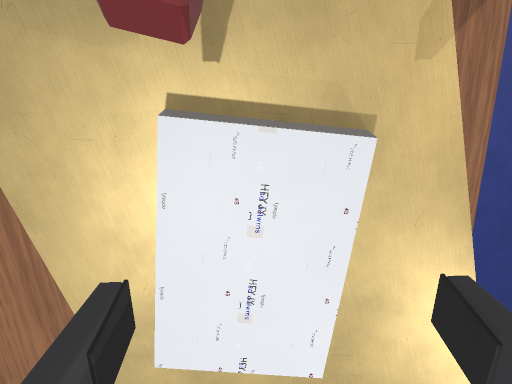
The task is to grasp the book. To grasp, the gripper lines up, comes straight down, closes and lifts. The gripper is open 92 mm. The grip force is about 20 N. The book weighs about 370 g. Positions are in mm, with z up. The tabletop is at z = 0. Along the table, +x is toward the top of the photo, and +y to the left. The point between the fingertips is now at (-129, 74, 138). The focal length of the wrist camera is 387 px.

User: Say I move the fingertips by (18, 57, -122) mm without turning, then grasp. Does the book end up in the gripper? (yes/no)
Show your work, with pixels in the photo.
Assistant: Open fingertips: (88, 142) and (248, 140)
Their height above the table: 16 mm
Way in: a finger hits the book at (249, 126).
Answer: no

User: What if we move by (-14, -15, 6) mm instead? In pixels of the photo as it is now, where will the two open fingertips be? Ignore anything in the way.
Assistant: (182, 353) and (485, 347)

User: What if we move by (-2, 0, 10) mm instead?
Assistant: (124, 331) and (448, 325)

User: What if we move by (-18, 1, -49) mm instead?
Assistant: (165, 266) and (375, 262)

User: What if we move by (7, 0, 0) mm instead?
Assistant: (129, 284) and (439, 278)

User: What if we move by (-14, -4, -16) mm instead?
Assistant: (161, 305) and (419, 300)
